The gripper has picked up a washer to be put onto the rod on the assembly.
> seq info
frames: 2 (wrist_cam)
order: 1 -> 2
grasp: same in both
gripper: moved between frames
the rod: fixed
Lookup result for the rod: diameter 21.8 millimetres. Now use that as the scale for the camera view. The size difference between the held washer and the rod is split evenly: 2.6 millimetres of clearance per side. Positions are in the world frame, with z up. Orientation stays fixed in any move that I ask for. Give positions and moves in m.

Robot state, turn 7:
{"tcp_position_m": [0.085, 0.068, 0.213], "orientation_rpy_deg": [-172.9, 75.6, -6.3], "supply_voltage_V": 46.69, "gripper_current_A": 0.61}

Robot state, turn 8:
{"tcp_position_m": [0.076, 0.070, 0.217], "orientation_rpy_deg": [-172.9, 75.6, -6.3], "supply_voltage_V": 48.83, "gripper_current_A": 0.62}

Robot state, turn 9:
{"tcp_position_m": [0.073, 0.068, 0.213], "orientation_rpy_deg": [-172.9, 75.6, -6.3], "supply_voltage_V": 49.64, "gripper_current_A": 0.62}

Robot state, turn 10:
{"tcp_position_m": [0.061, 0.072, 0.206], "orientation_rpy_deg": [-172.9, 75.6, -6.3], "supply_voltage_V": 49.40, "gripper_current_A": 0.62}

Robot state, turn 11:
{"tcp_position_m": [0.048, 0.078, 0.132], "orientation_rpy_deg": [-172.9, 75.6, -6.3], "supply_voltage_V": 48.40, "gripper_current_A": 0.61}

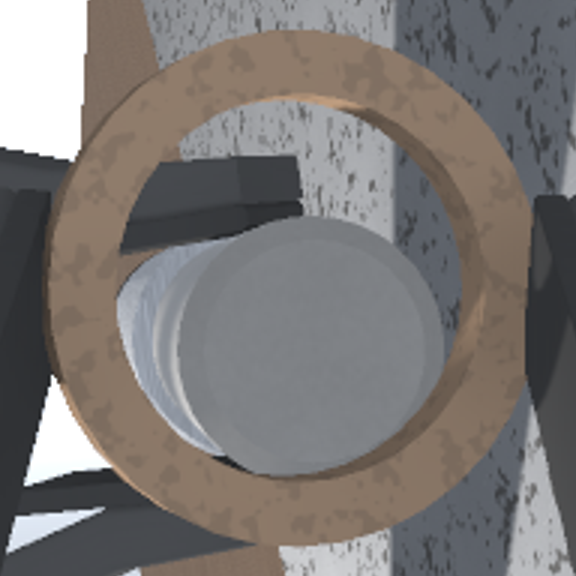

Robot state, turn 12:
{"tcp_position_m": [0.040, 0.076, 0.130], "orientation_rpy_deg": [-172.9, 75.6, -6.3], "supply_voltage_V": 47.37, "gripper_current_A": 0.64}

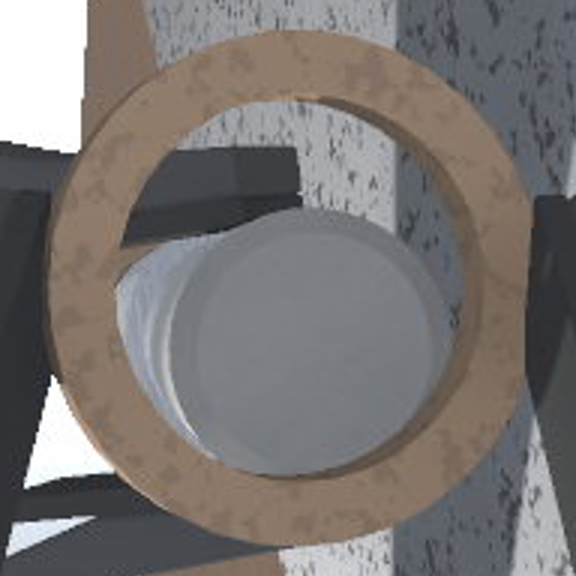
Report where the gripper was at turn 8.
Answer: [0.076, 0.070, 0.217]
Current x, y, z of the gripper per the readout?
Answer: [0.040, 0.076, 0.130]
